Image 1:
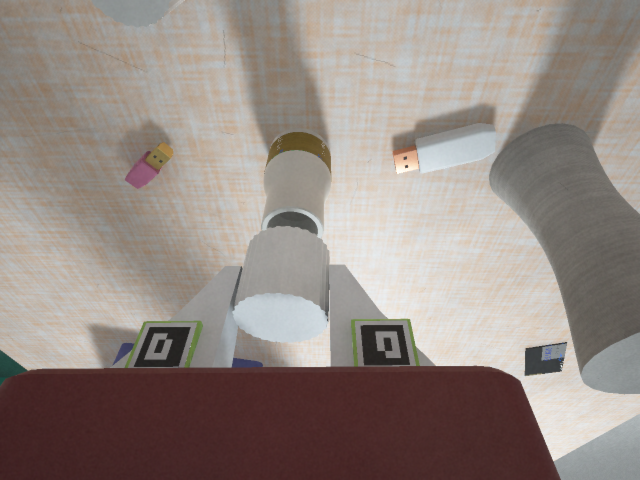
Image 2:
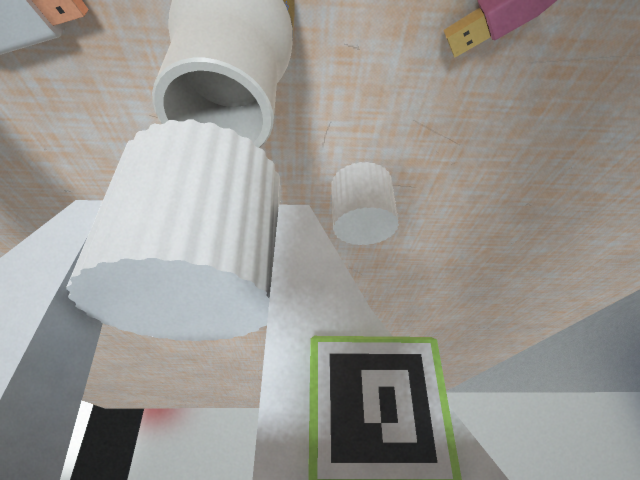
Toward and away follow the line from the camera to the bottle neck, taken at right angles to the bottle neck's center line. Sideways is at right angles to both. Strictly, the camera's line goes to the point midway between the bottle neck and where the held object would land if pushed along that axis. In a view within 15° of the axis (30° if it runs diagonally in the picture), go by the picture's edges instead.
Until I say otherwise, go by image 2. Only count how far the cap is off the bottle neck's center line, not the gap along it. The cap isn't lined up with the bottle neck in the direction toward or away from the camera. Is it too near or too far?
Too far
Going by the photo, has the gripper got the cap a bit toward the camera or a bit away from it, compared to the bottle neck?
A bit away from the camera, 3.5 mm.
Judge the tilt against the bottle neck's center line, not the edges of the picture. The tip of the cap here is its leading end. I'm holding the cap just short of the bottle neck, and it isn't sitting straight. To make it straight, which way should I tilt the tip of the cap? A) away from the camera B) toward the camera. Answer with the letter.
B
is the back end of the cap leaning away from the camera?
no
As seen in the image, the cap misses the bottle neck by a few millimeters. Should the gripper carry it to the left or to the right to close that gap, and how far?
To the left, 1.2 mm
